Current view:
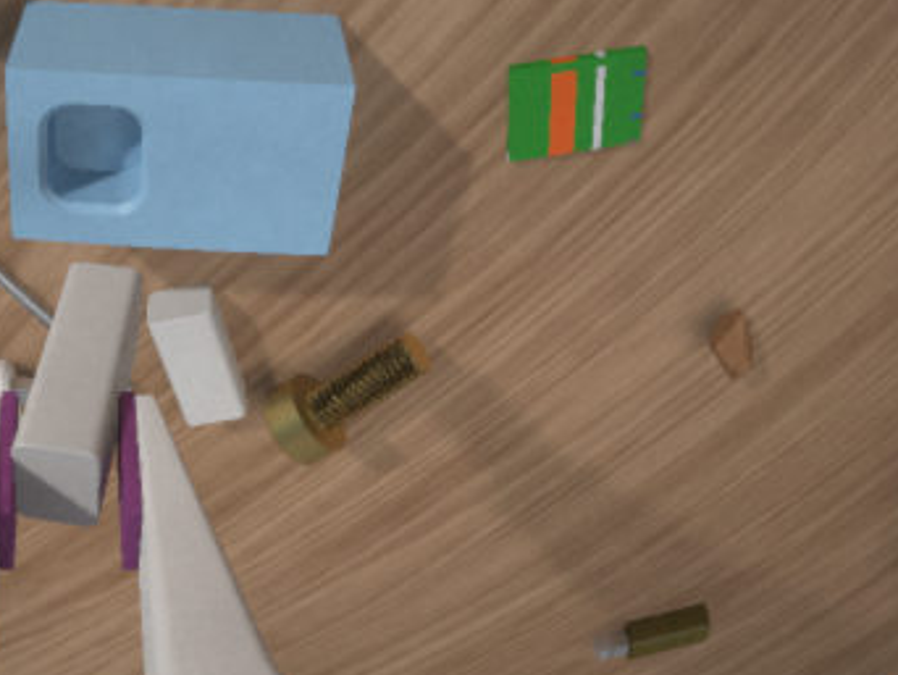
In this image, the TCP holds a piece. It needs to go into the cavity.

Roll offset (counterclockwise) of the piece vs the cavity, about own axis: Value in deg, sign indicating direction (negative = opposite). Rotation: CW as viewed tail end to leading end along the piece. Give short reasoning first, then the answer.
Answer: Across its leading end, its midline runs from (69, 298) to (141, 307)
Matched to the cavity, that would run from (69, 298) to (141, 307)
So it's rolled about 0°
Final answer: 0

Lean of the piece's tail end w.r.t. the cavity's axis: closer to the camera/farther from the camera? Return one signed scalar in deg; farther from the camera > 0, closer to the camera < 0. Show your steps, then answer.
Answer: If it were straight, the piece would be seen about 43° from end-on
It's seen about 42° from end-on
Its tail end leans 43 - 42 = 1° closer to the camera, so its leading end points farther from the camera
Final answer: -1

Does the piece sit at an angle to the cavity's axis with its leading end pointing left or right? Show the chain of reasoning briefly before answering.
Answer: Leading end at (105, 302)
30 mm back along its center line: (68, 442)
If it were straight, that would be at (86, 449)
The difference has a component of 18.6 px left
At about 7.39 px/mm, that's 18.6 / 7.39 = 2.5 mm
Its tail end leans asin(2.5 / 30) = 5° that way, so its leading end points right
Final answer: Right

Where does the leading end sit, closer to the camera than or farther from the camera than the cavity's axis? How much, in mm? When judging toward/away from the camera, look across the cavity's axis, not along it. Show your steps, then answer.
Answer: Leading end at (105, 302), cavity at (93, 161)
Gap along the axis ≈ 40.6 mm
Pushed straight in, it lands at (123, 157)
Its miss has a component of 8.6 px closer to the camera
Scale that way ≈ 4.31 px/mm
Offset = 8.6 / 4.31 = 2.0 mm
Final answer: Closer, 2.0 mm

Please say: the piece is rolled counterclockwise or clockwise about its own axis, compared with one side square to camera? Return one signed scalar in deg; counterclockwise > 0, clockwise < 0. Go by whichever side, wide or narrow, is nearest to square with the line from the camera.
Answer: +10
